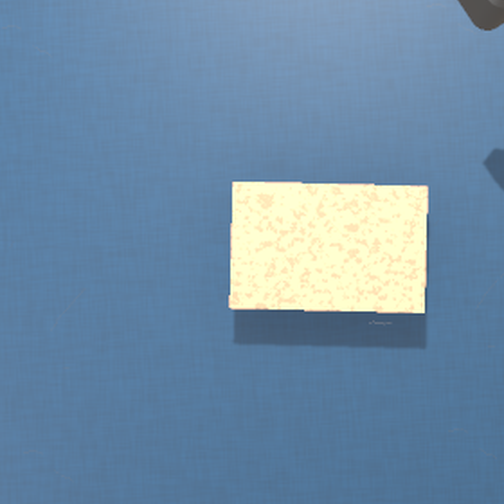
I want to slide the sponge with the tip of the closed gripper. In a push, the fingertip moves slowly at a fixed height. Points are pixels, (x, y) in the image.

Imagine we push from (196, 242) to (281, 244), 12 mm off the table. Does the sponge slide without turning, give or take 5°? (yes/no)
yes
